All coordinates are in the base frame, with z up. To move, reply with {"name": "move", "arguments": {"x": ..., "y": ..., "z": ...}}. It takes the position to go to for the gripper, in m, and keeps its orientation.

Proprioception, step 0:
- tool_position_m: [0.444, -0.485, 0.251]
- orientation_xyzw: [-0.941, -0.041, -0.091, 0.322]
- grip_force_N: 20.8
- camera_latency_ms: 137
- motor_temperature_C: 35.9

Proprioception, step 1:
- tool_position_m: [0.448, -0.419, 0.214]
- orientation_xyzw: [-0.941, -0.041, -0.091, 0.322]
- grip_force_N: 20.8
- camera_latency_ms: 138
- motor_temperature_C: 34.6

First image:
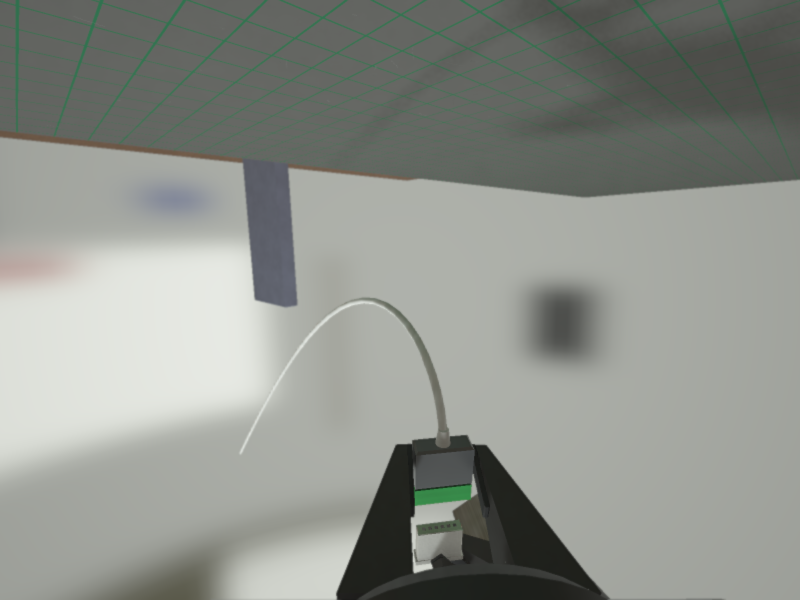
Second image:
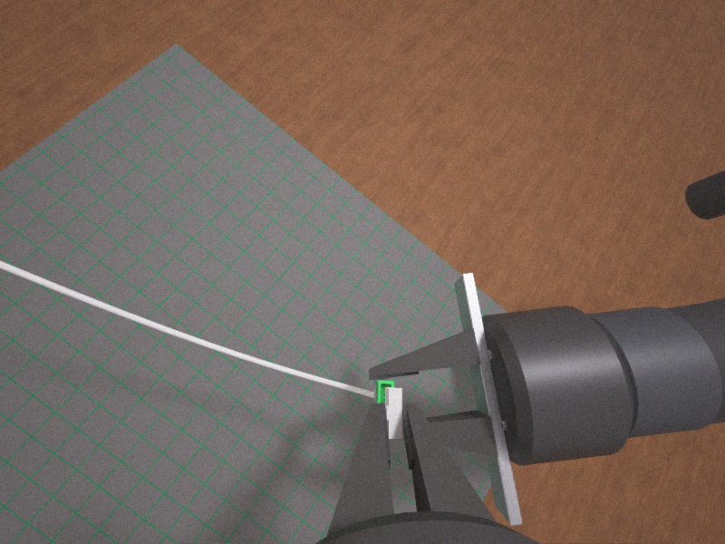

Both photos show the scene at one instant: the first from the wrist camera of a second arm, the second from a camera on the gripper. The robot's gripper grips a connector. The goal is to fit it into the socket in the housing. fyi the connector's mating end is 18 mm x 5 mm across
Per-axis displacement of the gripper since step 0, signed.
[0.004, 0.066, -0.037]
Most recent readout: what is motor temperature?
34.6 C
